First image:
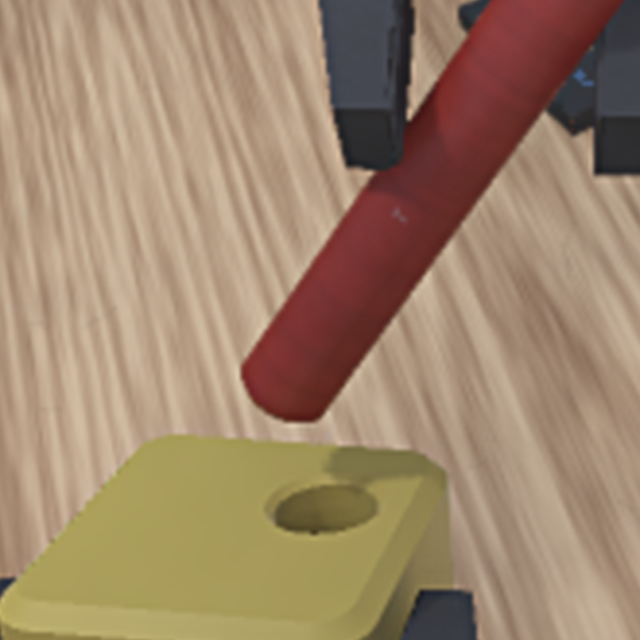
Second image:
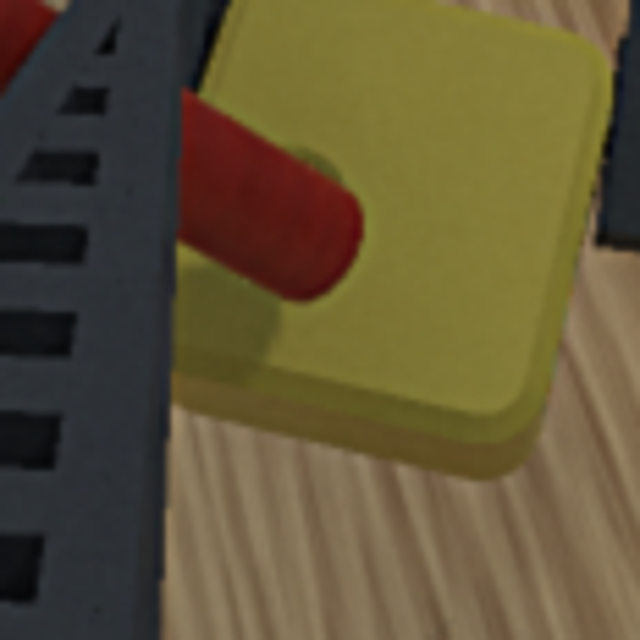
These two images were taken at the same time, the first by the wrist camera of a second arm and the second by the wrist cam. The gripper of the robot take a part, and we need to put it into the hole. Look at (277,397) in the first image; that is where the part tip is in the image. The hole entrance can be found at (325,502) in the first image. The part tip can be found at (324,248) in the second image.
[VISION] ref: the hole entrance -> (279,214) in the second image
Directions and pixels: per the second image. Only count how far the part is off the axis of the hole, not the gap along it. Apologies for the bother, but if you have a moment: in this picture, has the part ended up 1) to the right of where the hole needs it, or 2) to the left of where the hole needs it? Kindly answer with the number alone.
1
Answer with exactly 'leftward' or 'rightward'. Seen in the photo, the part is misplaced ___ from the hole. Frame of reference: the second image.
rightward
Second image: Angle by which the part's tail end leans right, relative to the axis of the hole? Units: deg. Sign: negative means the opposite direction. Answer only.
-30
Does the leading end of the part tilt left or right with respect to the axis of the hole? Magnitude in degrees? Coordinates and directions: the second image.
30° right
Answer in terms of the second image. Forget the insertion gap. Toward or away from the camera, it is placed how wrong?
Too much toward the camera
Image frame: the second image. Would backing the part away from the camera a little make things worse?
No
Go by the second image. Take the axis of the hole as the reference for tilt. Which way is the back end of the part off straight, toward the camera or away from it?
Away from the camera, by 18°.
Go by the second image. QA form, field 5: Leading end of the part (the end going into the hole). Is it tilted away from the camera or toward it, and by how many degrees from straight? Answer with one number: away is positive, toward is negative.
-18°
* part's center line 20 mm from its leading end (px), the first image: (389,239)
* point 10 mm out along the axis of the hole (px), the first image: (317,406)
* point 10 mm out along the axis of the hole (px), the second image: (269,174)
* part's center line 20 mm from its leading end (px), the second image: (145,144)
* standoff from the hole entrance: 9 mm
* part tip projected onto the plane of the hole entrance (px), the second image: (330,279)
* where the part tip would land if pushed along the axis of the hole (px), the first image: (285,477)
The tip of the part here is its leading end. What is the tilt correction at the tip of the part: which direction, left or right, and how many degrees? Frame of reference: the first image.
Right, 33°
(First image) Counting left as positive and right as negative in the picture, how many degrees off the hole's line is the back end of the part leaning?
-33°
